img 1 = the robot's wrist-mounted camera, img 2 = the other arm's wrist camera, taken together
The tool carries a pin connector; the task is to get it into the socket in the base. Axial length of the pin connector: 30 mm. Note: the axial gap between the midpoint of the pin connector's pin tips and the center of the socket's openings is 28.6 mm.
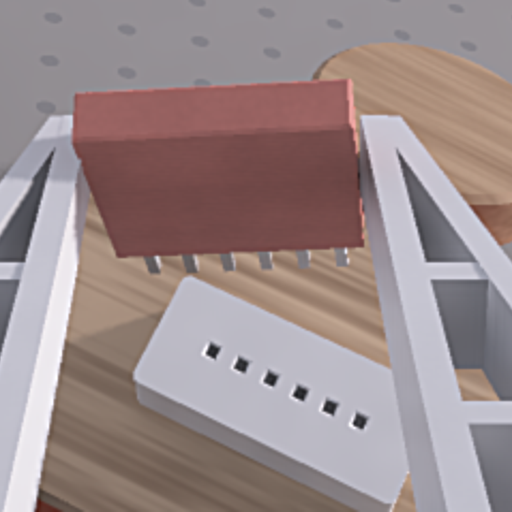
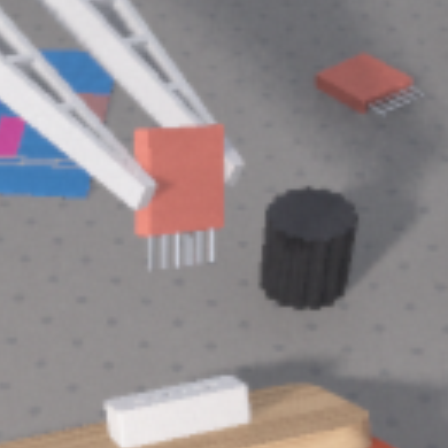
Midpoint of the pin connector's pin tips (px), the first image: (248, 265)
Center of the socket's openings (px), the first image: (285, 385)
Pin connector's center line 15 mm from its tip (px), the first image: (231, 194)
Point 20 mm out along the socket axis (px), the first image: (292, 326)
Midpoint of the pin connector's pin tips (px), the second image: (181, 266)
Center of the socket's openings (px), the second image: (174, 393)
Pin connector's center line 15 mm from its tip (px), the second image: (180, 197)
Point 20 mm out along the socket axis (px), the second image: (163, 307)
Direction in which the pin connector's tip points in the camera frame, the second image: [0.04, 0.96, 0.28]
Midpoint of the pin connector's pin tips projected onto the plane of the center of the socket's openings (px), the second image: (197, 389)
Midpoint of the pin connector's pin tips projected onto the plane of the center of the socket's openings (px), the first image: (245, 357)
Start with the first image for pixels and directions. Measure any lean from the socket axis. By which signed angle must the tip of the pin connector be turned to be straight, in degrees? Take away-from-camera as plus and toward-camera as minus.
+3°
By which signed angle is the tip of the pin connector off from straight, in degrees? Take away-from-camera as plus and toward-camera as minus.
-3°
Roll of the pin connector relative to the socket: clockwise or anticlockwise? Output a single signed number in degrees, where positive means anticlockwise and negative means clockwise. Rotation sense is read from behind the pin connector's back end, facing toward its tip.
26
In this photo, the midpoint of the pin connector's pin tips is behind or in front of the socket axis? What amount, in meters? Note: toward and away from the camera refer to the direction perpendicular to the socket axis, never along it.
0.003 m behind
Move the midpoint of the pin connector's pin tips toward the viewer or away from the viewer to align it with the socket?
Toward
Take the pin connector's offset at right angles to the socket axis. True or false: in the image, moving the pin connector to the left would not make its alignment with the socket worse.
False
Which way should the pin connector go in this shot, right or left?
It should go right.
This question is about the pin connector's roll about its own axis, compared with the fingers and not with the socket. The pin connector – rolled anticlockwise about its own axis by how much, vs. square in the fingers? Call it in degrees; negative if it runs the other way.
0
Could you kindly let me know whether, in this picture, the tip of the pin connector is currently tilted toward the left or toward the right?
The tip is tilted toward the right.
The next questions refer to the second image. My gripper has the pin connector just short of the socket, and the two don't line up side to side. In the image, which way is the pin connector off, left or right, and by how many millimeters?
Right, 5 mm
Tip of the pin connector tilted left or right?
Left
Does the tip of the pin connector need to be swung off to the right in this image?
Yes.
